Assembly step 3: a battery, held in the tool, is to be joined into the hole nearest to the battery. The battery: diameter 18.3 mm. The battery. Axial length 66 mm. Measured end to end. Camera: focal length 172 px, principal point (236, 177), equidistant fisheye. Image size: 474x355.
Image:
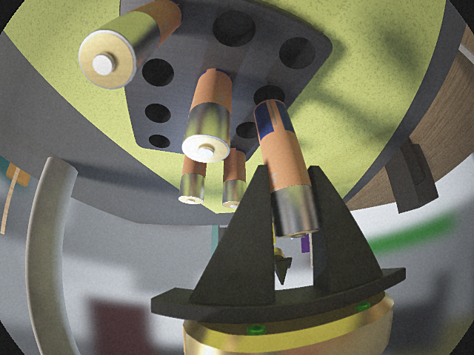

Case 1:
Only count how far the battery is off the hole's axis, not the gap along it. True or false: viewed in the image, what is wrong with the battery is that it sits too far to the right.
False

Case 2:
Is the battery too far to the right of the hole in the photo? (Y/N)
N

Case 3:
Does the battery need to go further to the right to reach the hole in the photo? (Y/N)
Y

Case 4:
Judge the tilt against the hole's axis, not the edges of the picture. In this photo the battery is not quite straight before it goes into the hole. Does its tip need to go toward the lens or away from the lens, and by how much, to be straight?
Away from the lens, 2°

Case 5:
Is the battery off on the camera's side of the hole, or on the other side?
the other side

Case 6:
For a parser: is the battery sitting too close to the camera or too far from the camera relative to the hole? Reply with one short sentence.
It is too far from the camera.

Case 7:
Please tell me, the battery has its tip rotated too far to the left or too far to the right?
Too far to the left.

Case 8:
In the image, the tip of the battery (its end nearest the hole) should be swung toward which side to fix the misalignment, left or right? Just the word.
right

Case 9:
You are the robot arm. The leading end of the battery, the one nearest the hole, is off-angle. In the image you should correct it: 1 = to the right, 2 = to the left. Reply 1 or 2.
1
